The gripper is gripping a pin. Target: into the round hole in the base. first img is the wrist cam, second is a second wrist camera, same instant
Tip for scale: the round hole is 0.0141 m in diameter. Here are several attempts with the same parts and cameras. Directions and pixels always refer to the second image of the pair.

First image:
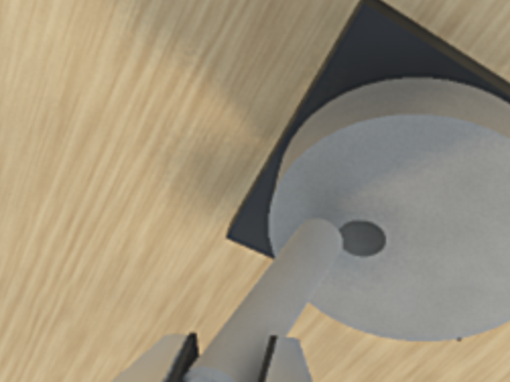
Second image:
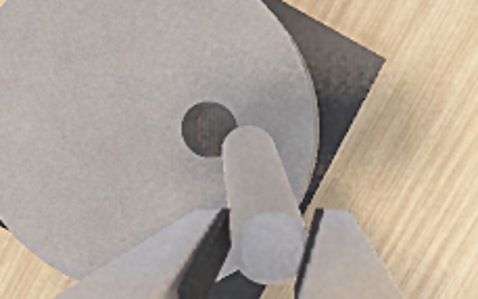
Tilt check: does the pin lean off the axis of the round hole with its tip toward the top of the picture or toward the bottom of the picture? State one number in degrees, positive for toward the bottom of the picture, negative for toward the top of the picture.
-12
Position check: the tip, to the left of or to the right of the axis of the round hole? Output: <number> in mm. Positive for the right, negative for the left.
+10.6
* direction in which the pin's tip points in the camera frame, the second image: [-0.24, -0.35, 0.91]

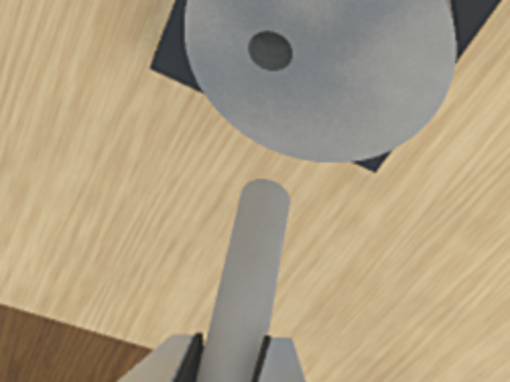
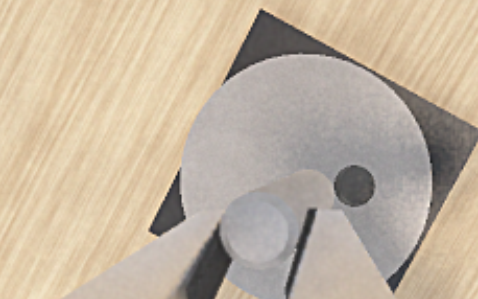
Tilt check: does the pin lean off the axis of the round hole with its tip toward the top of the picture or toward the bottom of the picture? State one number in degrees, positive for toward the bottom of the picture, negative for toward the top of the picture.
-3
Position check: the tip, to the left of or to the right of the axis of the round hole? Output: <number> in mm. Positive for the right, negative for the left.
-4.0
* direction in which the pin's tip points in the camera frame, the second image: [0.00, -0.15, 0.99]
